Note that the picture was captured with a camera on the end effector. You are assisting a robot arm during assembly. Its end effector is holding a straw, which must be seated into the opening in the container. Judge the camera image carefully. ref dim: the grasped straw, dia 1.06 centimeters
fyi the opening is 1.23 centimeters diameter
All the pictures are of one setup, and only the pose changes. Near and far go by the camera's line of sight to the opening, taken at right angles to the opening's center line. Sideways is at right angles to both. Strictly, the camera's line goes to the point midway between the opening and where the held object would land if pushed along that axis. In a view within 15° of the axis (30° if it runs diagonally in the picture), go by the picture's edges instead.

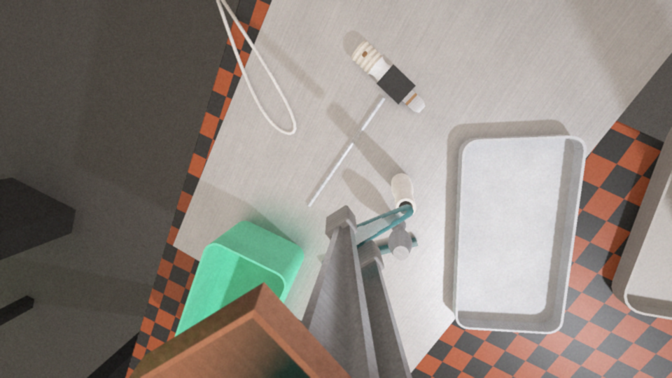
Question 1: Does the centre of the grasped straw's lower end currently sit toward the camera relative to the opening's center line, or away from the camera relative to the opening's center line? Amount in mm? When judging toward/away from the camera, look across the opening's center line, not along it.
toward, 2.4 mm
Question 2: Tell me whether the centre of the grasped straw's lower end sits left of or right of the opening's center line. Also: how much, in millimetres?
right, 0.5 mm
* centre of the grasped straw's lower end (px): [407, 211]
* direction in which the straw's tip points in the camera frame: [0.44, -0.05, 0.90]

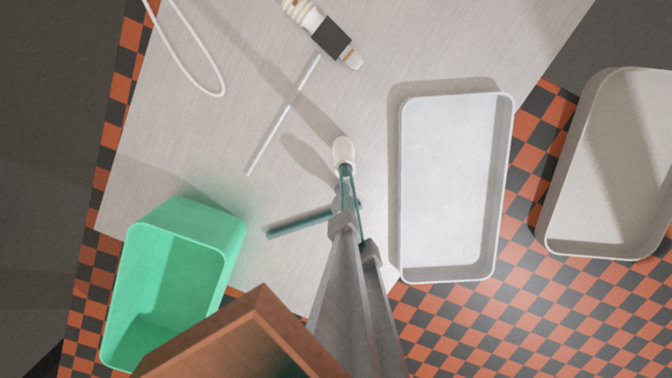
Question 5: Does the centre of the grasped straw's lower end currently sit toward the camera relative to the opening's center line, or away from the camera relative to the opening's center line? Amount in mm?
0.0 mm
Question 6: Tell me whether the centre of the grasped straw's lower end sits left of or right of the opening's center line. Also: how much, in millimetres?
0.0 mm
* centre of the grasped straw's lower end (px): [345, 170]
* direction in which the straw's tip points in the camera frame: [0.00, -0.33, 0.94]

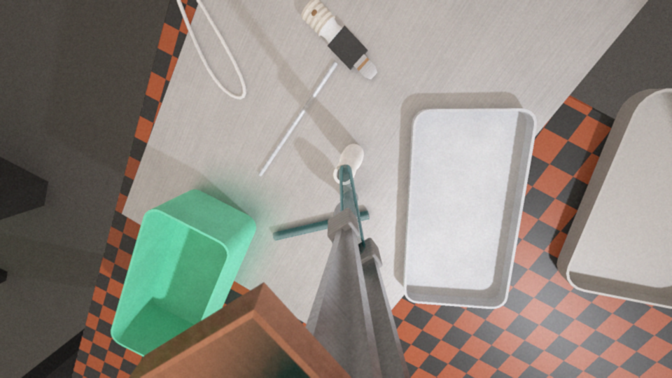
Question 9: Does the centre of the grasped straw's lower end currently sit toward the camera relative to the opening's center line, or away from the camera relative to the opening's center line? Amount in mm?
toward, 4.3 mm
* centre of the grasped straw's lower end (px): [345, 170]
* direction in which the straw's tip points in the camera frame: [0.00, -0.33, 0.94]
